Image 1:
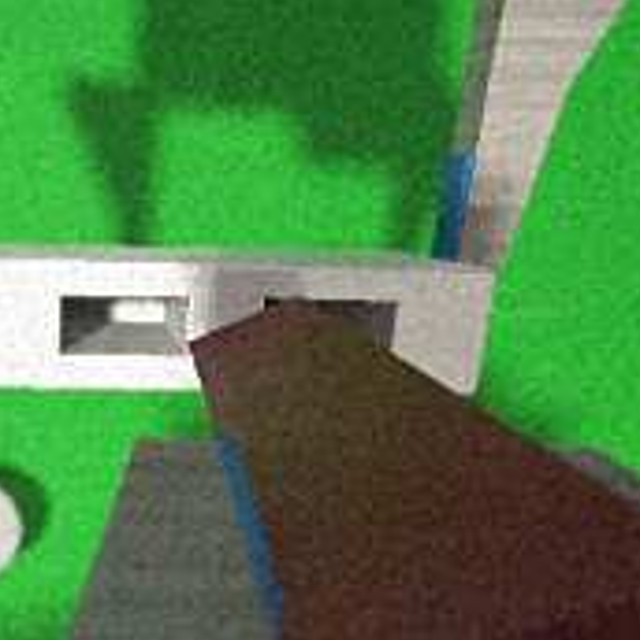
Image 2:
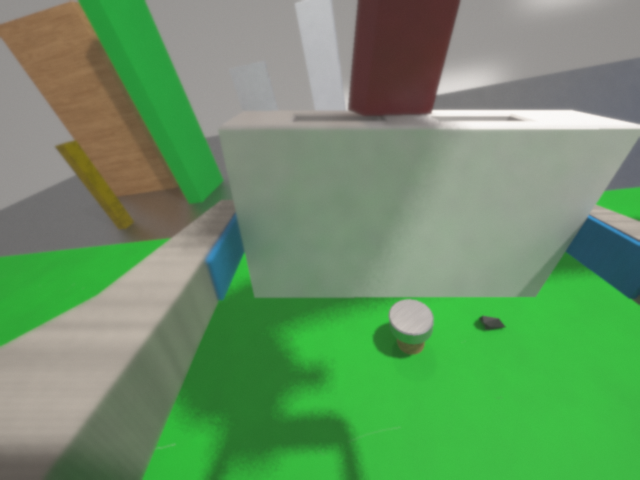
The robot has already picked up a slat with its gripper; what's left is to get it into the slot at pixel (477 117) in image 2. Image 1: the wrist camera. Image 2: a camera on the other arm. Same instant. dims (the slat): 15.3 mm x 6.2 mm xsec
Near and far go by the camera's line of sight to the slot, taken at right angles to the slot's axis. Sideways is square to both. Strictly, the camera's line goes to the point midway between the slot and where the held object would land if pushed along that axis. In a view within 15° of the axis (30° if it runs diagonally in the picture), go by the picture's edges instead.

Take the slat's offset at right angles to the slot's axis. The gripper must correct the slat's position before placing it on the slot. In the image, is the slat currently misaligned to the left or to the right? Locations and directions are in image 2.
To the left

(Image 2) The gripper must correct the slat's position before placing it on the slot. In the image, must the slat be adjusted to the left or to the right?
To the right

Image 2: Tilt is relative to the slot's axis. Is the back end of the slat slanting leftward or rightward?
It slants rightward.

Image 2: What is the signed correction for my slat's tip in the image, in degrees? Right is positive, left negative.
3°

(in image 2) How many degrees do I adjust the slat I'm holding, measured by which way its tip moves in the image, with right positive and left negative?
3°
